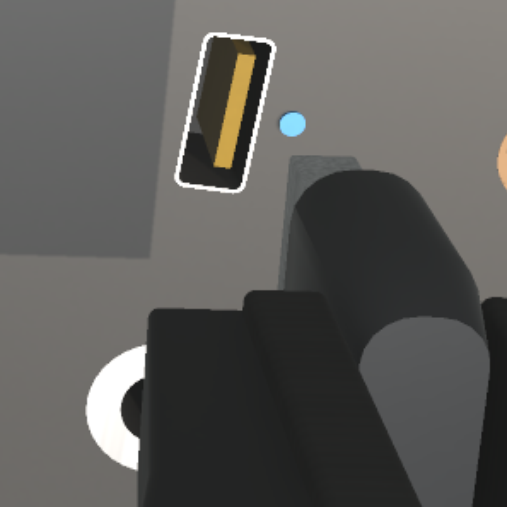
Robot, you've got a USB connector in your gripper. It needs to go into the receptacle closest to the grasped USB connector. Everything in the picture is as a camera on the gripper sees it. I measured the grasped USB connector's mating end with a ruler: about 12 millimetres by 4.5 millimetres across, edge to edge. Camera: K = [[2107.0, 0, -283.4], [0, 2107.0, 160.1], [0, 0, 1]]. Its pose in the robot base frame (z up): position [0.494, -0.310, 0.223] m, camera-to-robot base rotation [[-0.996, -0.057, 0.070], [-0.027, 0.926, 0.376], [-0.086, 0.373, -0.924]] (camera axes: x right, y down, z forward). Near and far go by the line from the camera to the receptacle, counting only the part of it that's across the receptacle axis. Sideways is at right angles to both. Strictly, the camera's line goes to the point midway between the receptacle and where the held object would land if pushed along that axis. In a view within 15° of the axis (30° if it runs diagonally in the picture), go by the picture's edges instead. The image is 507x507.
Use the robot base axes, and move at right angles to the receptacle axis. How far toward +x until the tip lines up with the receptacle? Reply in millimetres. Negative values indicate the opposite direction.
3.2

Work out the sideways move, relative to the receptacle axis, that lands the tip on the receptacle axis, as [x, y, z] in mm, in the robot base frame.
[3.2, -0.5, 0.0]

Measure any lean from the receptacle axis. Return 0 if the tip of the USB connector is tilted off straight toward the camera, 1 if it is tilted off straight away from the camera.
1

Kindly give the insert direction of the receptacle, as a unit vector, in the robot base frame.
[0.00, 0.00, -1.00]

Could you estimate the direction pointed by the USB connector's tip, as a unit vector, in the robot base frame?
[0.00, 0.04, -1.00]

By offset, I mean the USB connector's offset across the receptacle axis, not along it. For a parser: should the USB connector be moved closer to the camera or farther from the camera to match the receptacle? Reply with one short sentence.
It should be moved closer to the camera.

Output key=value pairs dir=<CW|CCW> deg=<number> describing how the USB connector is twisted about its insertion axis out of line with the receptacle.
dir=CCW deg=7

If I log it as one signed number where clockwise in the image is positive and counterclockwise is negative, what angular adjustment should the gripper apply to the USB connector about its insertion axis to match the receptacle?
7°

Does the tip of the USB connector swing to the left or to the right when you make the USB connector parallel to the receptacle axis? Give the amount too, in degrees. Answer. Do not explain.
1° right

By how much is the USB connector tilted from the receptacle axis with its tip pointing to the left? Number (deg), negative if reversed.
1
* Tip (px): (314, 236)
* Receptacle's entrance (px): (224, 113)
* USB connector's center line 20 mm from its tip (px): (373, 358)
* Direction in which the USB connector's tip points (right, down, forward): [0.09, -0.33, 0.94]
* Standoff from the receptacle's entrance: 22.2 mm
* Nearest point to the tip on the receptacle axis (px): (268, 227)
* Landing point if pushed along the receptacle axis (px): (265, 122)
